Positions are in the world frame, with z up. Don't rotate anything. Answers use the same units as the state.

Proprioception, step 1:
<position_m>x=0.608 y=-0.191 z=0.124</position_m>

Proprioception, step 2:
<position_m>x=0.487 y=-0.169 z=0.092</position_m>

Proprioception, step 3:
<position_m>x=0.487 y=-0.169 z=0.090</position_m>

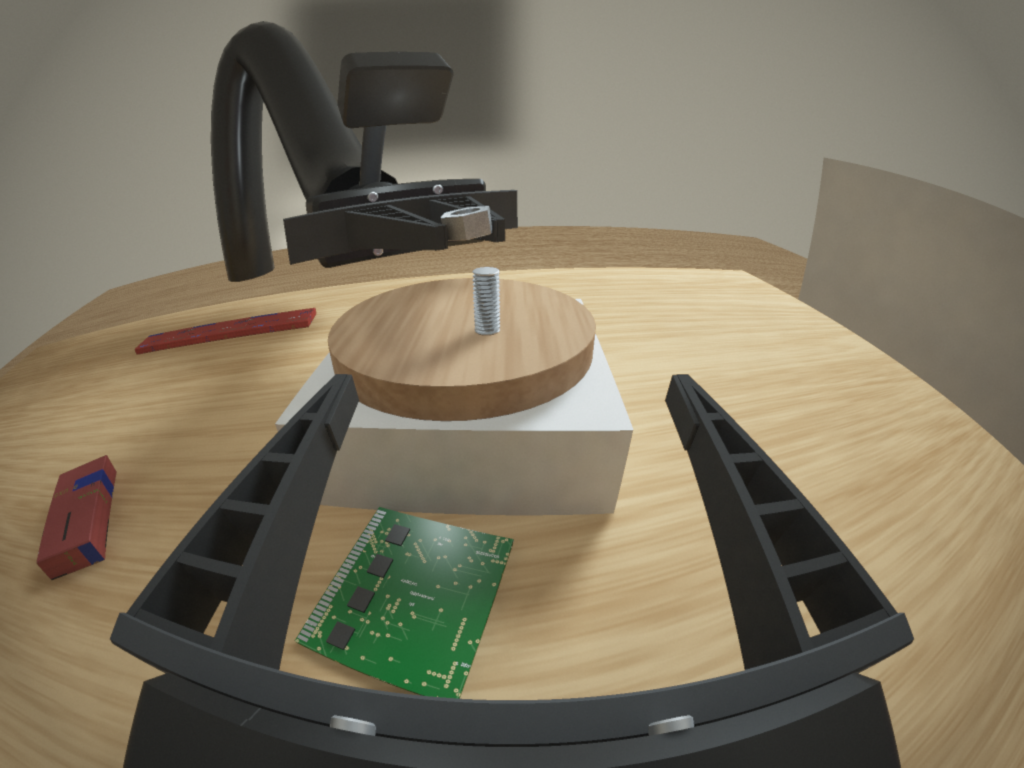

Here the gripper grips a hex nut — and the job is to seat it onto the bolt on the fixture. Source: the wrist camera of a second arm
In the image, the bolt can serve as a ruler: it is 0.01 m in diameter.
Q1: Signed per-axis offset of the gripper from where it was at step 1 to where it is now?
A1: x=-0.121 y=0.022 z=-0.034

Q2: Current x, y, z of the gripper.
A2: x=0.487 y=-0.169 z=0.090
